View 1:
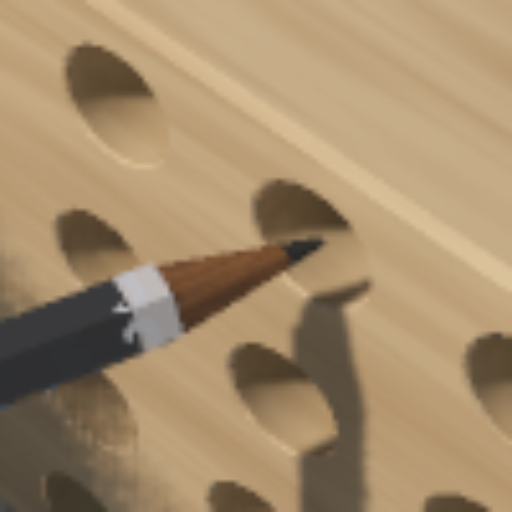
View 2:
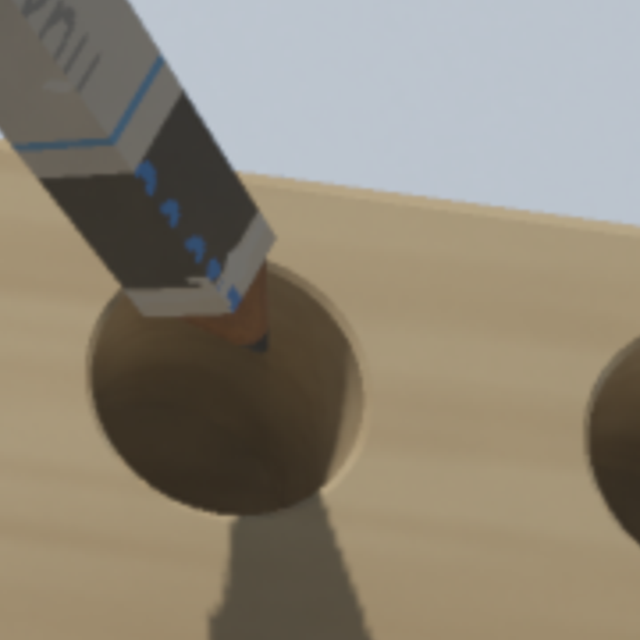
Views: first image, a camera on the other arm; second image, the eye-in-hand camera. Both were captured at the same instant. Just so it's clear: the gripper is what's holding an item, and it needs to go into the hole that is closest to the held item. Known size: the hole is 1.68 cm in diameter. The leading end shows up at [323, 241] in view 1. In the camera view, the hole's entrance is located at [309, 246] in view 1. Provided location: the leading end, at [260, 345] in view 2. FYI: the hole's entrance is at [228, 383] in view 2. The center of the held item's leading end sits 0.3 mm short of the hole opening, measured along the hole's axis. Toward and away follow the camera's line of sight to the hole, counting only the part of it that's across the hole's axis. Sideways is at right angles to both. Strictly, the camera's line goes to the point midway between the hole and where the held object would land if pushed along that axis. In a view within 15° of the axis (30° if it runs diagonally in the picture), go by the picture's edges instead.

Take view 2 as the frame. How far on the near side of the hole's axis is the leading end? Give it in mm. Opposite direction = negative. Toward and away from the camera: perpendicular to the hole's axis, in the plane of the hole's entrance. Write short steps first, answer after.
View 2: leading end at [260, 345], hole at [228, 383]
View 1: leading end at [323, 241], hole at [309, 246]
Let g be the gap along the axis, d the offset away from view 2's camera, and s the offset to the right in view 2
s ≈ 0.7 mm
In view 2 it looks 3.0 mm out along the axis: 0.39 g + 0.92 d = 3.0
In view 1 it looks -1.5 mm out along the axis: 0.83 g - 0.55 d - 0.03 s = -1.5
Solving: g = 0.3 mm, d = 3.1 mm
Final answer: -3.1
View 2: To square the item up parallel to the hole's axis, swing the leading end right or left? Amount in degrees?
18° left
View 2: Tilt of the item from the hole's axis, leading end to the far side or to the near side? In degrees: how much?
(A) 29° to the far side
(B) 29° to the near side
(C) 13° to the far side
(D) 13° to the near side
C
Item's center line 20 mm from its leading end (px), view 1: [161, 303]
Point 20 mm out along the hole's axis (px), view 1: [191, 341]
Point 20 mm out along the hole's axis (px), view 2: [290, 260]
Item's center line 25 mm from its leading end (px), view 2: [167, 212]
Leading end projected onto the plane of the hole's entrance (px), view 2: [259, 347]
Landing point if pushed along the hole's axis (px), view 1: [325, 239]
